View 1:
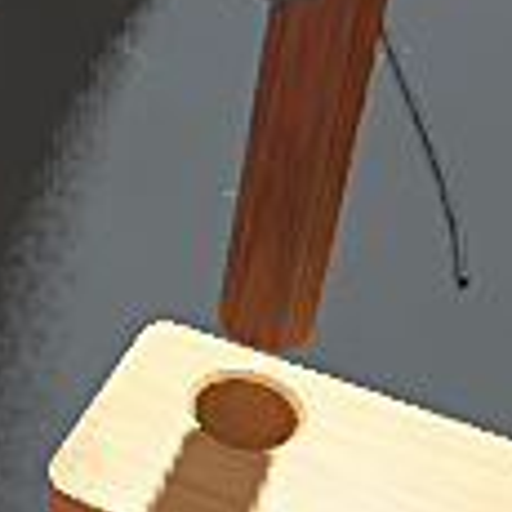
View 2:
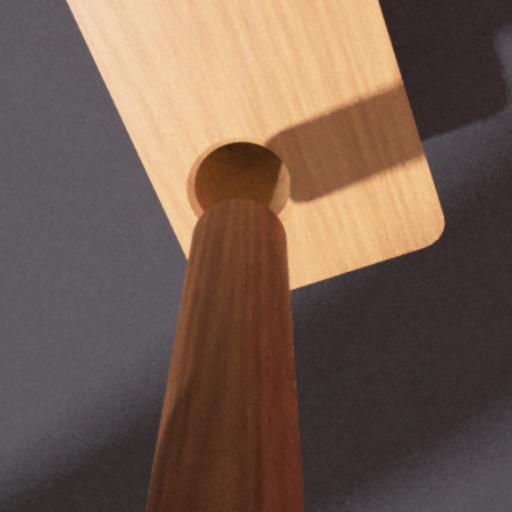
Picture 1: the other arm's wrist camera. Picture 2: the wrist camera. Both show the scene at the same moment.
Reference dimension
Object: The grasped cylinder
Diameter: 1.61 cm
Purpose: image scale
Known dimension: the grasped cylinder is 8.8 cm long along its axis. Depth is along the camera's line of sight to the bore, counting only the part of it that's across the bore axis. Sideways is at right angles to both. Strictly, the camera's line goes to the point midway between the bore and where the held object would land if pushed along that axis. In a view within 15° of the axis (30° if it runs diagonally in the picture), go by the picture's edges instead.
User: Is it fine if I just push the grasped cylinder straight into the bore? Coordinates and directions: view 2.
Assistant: Yes. It's lined up and straight, so push it straight in.
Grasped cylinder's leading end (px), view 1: (264, 319)
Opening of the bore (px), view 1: (245, 408)
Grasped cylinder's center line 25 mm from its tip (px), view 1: (288, 202)
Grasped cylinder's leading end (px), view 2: (239, 241)
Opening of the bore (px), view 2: (242, 189)
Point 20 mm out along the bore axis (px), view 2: (239, 238)
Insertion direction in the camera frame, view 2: [-0.02, -0.40, 0.92]
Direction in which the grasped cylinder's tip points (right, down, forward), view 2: [-0.02, -0.40, 0.92]
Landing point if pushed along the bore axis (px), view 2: (242, 188)
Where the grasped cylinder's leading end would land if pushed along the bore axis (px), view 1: (247, 409)
